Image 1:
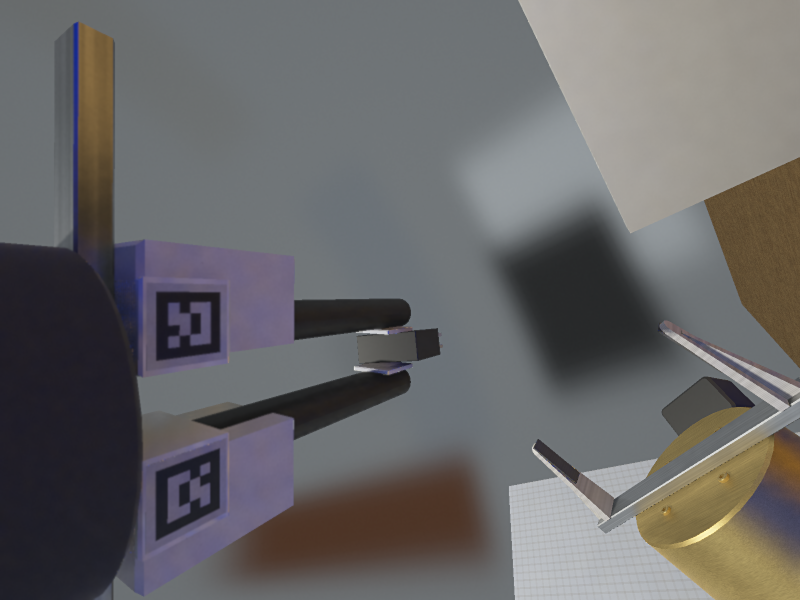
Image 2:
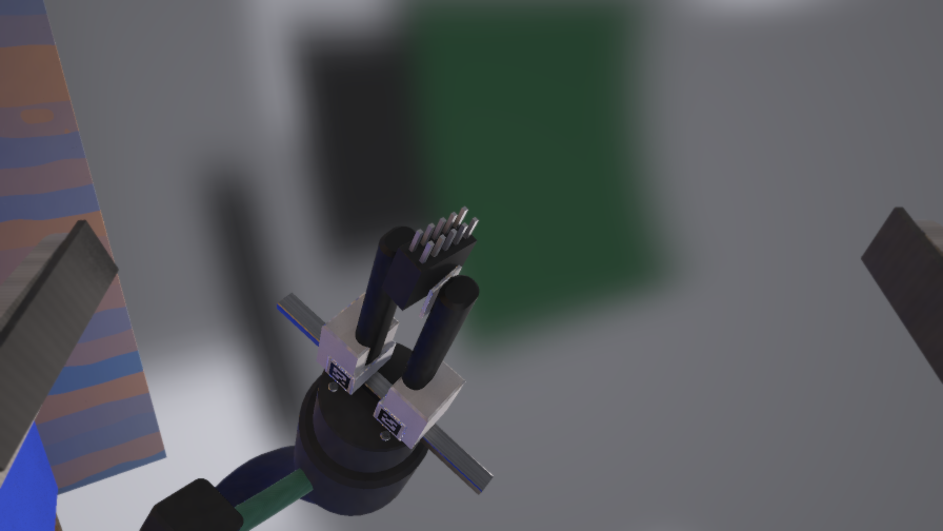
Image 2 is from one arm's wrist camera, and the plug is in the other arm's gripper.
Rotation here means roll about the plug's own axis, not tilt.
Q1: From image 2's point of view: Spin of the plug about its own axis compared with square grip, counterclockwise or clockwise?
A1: Clockwise
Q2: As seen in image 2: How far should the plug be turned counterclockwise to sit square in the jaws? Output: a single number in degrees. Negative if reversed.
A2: 7
